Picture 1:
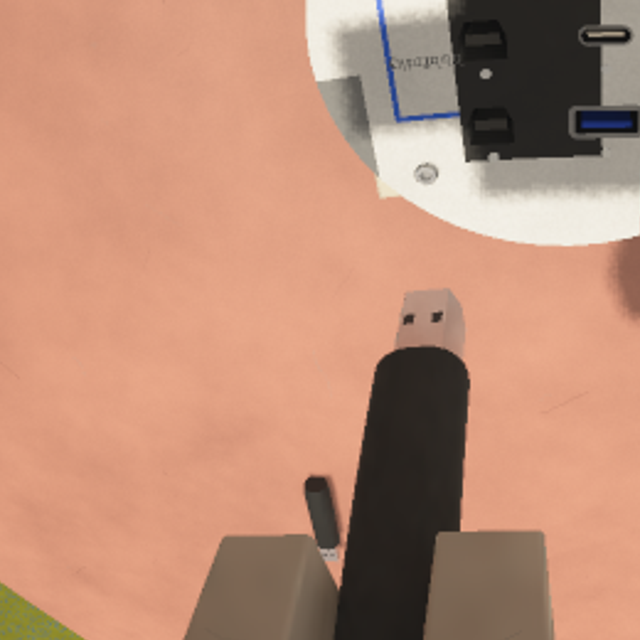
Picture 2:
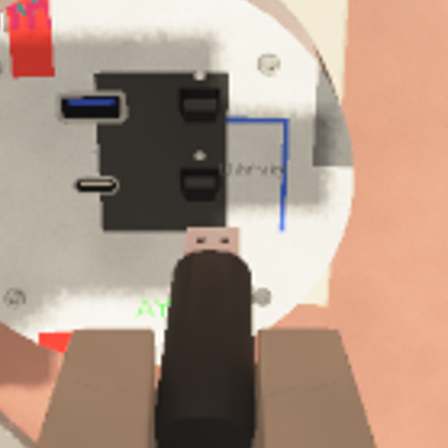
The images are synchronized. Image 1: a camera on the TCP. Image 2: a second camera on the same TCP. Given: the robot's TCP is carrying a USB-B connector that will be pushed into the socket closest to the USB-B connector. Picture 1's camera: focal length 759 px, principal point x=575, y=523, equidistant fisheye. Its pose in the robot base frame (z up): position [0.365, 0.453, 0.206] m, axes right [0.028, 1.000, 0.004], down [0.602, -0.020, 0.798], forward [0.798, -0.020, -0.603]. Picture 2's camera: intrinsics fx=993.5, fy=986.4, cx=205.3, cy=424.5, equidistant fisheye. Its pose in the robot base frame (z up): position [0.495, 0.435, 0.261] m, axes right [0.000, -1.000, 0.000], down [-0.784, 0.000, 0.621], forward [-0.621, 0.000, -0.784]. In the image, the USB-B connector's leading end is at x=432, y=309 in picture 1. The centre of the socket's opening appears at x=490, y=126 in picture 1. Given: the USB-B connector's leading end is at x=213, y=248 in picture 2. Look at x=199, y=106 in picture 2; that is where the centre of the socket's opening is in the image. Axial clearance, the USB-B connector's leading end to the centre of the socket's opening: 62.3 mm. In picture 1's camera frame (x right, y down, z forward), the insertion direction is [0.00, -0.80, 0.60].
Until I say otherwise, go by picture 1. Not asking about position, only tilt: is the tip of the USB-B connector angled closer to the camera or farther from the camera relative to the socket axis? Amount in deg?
4 deg closer
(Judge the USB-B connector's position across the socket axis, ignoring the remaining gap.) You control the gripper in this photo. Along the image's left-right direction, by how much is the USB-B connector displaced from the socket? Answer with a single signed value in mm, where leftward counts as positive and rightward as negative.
+3 mm
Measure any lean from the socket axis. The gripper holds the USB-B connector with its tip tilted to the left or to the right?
The tip is tilted to the left.
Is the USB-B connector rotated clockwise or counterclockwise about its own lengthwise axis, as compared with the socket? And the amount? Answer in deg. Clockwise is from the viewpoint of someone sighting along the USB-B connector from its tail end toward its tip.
0 deg
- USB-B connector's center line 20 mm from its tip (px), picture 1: x=416, y=426
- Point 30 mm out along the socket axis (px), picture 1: x=475, y=196
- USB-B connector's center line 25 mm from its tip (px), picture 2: x=209, y=324
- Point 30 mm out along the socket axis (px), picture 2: x=199, y=161
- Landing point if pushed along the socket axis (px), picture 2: x=211, y=109
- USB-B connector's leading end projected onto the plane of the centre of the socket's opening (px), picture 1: x=478, y=124
